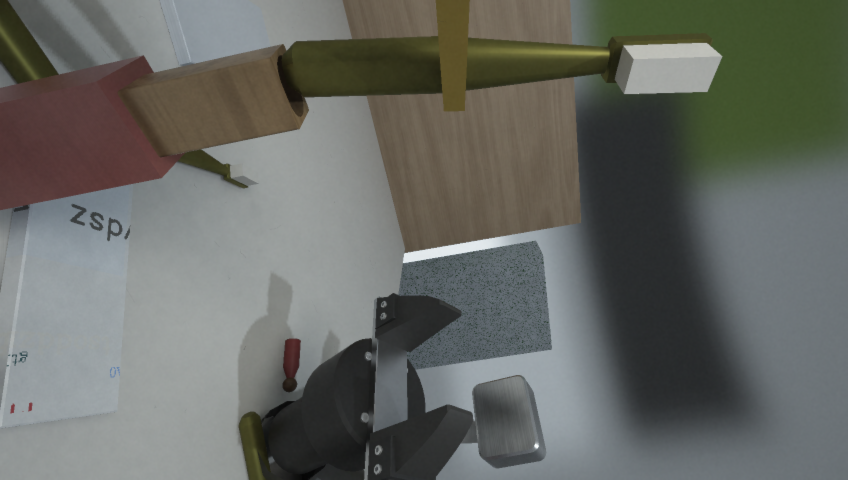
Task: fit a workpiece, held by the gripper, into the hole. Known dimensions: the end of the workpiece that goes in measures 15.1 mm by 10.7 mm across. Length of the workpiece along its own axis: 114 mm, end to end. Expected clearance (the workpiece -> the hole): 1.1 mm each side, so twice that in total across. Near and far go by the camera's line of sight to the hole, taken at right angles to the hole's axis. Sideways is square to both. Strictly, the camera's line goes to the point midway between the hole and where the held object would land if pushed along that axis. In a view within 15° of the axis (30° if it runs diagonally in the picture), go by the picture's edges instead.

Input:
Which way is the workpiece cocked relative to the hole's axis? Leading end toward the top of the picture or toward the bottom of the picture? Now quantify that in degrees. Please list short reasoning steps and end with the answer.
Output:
Leading end at x=287, y=70
50 mm back along its center line: x=464, y=64
If it were straight, that would be at x=461, y=32
The difference has a component of 31.8 px toward the bottom of the picture
At about 3.95 px/mm, that's 31.8 / 3.95 = 8.1 mm
Its rear end leans asin(8.1 / 50) = 9° that way, so its leading end points toward the top of the picture
=> Up, 9 degrees
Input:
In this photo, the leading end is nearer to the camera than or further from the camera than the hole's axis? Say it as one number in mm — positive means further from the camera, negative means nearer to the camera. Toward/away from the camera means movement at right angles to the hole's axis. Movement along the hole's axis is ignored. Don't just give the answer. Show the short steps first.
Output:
Leading end at x=287, y=70, hole at x=291, y=86
Gap along the axis ≈ 0.9 mm
Pushed straight in, it lands at x=284, y=71
Its miss has a component of 1.3 px nearer to the camera
Scale that way ≈ 1.15 px/mm
Offset = 1.3 / 1.15 = 1.1 mm
=> -1.1
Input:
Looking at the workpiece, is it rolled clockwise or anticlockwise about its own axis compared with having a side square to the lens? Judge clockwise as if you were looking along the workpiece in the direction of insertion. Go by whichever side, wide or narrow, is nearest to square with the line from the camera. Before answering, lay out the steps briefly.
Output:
Across its leading end, its midline runs from x=283, y=54 to x=292, y=86
Square to the camera, that would run from x=285, y=53 to x=290, y=87
So it's rolled about 22° anticlockwise
=> Anticlockwise
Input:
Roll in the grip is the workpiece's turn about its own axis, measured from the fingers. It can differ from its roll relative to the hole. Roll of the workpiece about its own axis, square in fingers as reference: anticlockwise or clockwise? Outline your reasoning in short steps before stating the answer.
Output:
Across its leading end, its midline runs from x=283, y=54 to x=292, y=86
Square in the fingers, that would run from x=282, y=56 to x=293, y=84
So it's rolled about 14° clockwise
=> Clockwise
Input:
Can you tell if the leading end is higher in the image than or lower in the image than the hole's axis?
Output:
Higher
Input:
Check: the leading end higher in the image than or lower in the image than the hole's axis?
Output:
Higher
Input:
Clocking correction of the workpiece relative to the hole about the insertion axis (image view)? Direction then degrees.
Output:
CW 6 deg
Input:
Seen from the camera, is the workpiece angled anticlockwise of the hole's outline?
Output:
Yes
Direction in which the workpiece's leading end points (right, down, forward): [-1.00, 0.01, 0.06]
